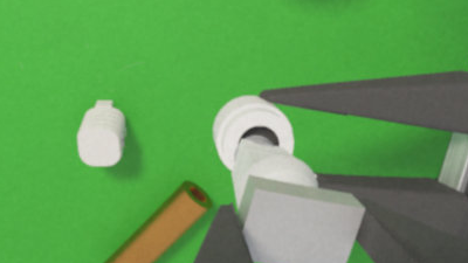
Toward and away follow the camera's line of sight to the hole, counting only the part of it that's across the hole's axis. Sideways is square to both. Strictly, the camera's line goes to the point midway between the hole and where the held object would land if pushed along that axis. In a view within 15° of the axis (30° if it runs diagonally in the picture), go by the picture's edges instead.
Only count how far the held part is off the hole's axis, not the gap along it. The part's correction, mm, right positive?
2.9 mm
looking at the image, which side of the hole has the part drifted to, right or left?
left
